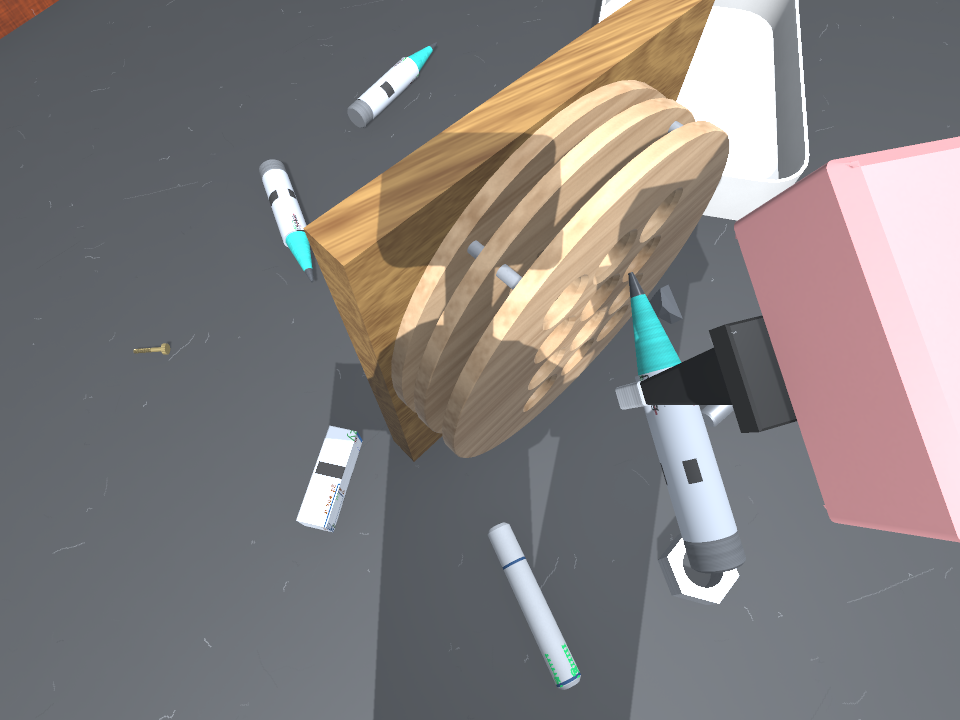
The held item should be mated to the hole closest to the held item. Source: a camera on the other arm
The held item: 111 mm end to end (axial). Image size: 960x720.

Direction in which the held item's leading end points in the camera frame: [-0.25, -0.96, 0.12]
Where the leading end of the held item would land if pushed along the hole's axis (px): (615, 261)

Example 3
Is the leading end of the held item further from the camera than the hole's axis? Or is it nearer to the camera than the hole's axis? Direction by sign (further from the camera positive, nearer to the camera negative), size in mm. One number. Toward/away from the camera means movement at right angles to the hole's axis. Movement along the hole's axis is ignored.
4.1

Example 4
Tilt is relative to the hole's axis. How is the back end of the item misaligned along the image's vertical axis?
Tilted down

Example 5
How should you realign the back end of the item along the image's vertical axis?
Tilt it up
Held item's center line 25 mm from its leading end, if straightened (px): (684, 313)
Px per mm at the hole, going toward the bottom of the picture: 2.8
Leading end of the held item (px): (630, 272)

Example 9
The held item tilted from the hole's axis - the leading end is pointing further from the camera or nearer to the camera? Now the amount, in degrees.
1.6° further
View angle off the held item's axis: 79.2°
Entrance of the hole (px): (615, 257)
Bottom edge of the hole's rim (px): (597, 280)
